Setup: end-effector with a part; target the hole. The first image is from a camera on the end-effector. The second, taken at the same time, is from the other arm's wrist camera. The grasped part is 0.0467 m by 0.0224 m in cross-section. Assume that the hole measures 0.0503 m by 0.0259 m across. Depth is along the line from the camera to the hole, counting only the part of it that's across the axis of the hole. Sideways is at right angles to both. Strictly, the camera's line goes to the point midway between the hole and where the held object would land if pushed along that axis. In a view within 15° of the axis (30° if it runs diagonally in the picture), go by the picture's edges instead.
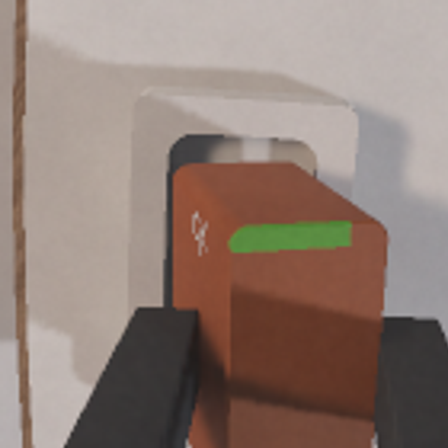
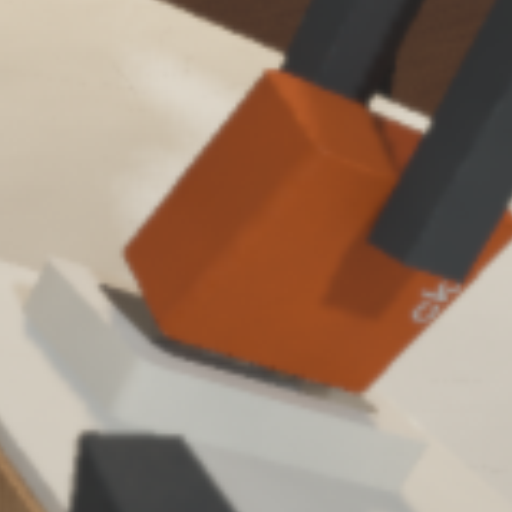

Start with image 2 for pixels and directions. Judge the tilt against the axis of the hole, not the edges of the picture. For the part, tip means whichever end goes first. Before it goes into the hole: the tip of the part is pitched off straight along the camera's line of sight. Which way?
Away from the lens
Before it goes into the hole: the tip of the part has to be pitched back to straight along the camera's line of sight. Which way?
Toward the lens
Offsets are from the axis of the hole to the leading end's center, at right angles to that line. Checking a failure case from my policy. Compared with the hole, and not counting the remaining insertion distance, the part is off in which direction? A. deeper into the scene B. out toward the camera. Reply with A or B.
B
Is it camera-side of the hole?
Yes.
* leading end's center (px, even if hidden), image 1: (234, 293)
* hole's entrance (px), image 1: (236, 275)
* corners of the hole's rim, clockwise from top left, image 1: (168, 132), (320, 141), (298, 404), (161, 398)
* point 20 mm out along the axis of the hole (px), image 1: (234, 317)
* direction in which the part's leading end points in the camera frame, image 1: [-0.35, -0.33, 0.88]
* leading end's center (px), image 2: (243, 323)
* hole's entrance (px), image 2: (238, 349)
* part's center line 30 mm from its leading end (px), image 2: (360, 191)
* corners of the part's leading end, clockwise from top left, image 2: (118, 247), (314, 312), (365, 396), (162, 336)
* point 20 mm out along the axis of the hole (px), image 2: (297, 246)
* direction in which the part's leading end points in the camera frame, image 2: [-0.48, 0.68, 0.55]
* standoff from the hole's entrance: 5 mm
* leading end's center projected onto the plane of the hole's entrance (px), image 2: (230, 346)
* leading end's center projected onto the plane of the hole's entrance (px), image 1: (235, 284)
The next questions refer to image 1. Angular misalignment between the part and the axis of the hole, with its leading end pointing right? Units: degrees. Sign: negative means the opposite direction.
-15
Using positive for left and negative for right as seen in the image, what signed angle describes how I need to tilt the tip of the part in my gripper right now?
-15°
